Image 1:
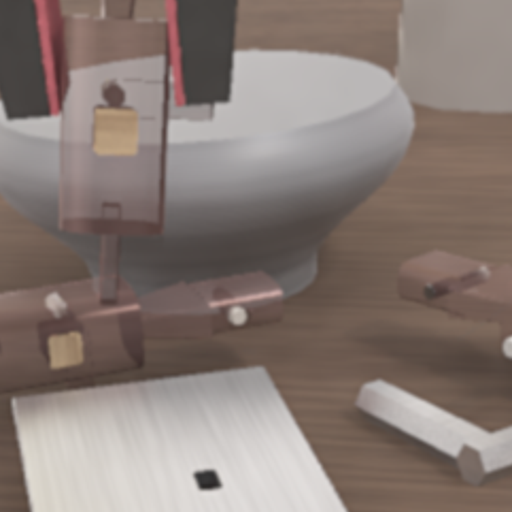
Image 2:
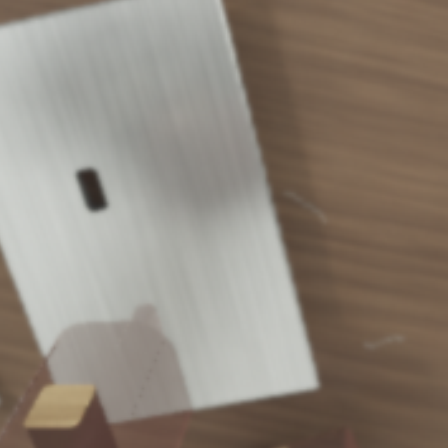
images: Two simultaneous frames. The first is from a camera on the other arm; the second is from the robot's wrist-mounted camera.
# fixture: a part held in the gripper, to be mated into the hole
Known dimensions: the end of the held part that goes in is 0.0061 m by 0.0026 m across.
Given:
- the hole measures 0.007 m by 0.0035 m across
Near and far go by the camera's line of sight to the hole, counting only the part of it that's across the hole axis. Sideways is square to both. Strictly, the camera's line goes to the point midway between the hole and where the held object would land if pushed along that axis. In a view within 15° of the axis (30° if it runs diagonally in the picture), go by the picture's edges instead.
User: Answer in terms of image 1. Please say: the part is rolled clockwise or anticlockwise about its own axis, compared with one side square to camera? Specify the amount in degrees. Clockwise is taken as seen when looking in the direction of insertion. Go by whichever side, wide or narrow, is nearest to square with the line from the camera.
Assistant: 2° anticlockwise
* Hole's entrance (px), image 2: (91, 190)
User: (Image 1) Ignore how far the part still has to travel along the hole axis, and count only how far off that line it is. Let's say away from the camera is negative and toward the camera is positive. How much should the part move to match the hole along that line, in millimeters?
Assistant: +10.2 mm
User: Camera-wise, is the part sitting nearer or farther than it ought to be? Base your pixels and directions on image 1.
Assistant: farther
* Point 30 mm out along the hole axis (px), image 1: (194, 282)
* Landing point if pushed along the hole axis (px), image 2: (182, 244)
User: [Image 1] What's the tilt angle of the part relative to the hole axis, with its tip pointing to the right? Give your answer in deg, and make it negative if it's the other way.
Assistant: -7
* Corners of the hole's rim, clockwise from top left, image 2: (73, 171), (95, 166), (109, 208), (88, 213)
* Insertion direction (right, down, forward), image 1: [0.07, 0.85, 0.52]
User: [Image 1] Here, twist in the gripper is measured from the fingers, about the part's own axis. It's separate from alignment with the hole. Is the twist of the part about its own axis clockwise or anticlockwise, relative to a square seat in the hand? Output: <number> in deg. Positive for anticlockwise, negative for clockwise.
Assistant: 9
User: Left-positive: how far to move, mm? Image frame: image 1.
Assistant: -12.4 mm
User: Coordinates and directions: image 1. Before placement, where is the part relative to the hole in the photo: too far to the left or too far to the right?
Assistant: It's too far to the left.
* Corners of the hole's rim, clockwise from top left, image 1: (192, 471), (214, 468), (223, 488), (200, 491)
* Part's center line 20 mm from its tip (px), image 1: (112, 158)
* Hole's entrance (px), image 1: (207, 479)
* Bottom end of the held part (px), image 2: (151, 322)
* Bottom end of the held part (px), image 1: (108, 302)
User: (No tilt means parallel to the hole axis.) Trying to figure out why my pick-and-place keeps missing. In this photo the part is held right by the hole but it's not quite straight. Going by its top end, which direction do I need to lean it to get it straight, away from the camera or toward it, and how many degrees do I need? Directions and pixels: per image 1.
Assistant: Toward the camera, 9°
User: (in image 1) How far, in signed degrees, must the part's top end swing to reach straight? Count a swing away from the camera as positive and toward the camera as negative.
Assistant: -9°
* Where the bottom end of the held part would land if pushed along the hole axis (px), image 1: (123, 458)
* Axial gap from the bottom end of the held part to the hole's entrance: 0.0247 m
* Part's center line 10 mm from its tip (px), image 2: (126, 375)
